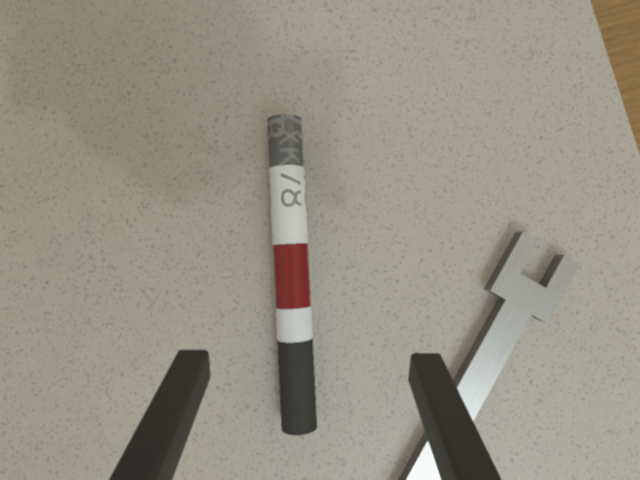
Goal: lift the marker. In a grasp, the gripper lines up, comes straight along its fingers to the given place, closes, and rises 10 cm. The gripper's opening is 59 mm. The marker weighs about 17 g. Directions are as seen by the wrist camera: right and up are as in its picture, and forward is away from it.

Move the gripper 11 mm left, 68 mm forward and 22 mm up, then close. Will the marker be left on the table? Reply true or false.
false

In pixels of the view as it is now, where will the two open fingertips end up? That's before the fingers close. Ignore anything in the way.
(224, 273) and (354, 275)

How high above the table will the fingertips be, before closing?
8 mm
